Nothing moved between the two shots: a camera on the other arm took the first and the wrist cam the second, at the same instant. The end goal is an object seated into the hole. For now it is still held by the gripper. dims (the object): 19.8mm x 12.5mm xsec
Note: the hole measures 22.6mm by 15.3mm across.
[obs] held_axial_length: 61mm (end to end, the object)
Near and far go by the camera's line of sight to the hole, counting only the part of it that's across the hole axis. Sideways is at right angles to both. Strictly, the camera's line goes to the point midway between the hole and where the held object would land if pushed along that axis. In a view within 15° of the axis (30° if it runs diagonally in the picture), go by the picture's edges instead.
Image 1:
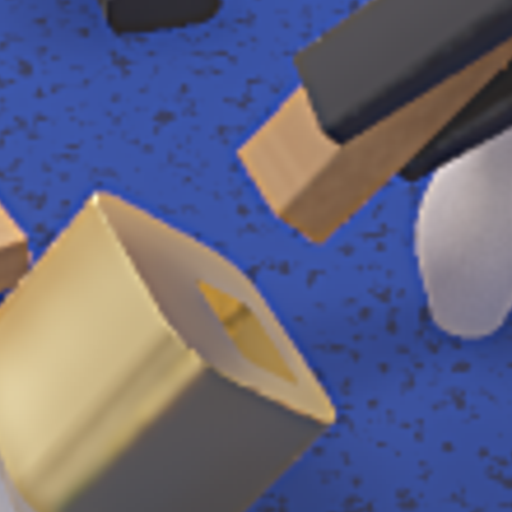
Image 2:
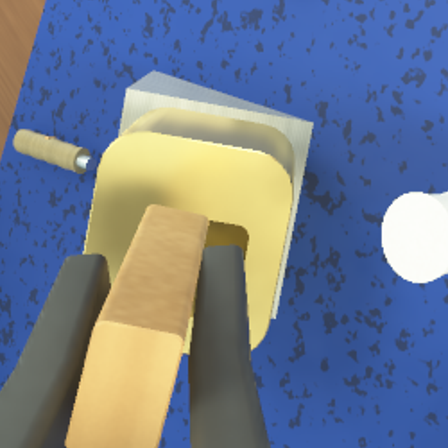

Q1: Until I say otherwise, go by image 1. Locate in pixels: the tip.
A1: (278, 199)

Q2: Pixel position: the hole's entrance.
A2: (246, 331)

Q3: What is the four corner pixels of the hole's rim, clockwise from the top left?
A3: (192, 275), (249, 306), (302, 388), (243, 358)

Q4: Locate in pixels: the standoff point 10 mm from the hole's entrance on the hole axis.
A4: (285, 289)

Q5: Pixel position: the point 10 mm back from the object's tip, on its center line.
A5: (320, 156)

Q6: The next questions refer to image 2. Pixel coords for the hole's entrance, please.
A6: (207, 270)

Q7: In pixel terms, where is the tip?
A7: (167, 255)

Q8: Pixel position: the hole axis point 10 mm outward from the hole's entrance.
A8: (203, 284)

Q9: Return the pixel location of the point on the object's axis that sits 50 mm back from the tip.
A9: (134, 362)

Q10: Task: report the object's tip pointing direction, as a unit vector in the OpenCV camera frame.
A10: [-0.15, -0.15, 0.98]

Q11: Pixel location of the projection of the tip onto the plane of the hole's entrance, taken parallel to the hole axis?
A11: (180, 228)

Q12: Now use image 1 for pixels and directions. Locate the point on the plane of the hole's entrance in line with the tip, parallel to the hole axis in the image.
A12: (199, 286)

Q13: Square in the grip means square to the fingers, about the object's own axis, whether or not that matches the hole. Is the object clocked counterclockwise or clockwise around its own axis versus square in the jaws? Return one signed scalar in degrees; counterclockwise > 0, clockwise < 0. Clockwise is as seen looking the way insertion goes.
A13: -17

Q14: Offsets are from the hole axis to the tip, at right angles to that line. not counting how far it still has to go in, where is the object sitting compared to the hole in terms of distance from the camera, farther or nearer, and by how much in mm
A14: farther, 0.7 mm

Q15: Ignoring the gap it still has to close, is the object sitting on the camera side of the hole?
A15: No

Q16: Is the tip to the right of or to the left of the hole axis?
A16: left

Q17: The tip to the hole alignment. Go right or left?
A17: right
